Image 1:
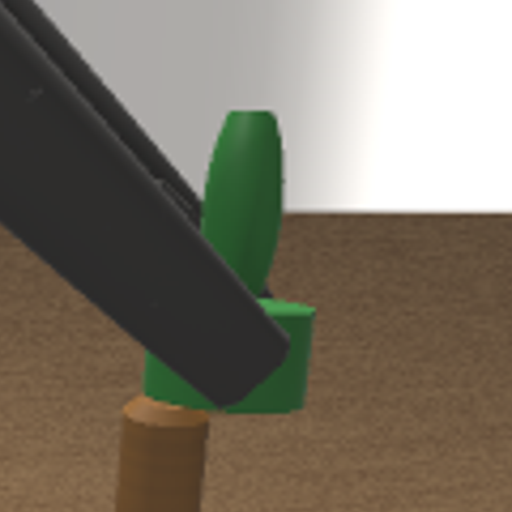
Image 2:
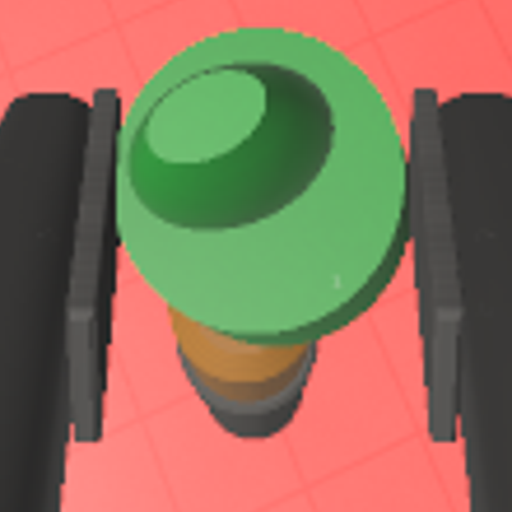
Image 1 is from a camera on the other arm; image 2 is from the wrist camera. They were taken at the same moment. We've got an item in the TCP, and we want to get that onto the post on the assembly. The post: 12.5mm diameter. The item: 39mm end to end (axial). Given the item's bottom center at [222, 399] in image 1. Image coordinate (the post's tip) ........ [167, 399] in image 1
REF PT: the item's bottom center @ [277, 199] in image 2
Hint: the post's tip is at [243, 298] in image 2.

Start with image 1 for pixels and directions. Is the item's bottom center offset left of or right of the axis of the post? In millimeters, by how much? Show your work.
Bottom at [222, 399], post at [167, 399]
Gap along the axis ≈ 1.5 mm
Pushed straight on, it lands at [221, 409]
Its miss has a component of 54.8 px right
Scale that way ≈ 7.13 px/mm
Offset = 54.8 / 7.13 = 7.7 mm
=> 7.7 mm right
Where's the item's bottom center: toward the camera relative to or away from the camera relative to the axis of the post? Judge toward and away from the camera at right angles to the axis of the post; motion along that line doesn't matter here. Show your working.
Bottom at [222, 399], post at [167, 399]
Gap along the axis ≈ 1.5 mm
Pushed straight on, it lands at [221, 409]
Its miss has a component of 4.7 px toward the camera
Scale that way ≈ 2.02 px/mm
Offset = 4.7 / 2.02 = 2.3 mm
=> Toward
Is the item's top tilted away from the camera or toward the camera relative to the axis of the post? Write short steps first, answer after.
If it were straight, the item would be seen about 74° from end-on
It's seen about 81° from end-on
Its top leans 81 - 74 = 7° away from the camera, so its bottom points toward the camera
=> Away
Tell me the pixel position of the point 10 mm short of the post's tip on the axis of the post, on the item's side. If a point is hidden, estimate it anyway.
[173, 331]
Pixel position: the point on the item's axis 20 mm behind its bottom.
[237, 255]
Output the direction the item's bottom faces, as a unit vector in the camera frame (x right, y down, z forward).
[-0.07, 0.97, 0.22]
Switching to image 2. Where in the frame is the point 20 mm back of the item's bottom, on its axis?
[245, 162]
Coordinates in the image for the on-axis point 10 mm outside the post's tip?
[241, 287]
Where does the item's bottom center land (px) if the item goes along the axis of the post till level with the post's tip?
[277, 202]
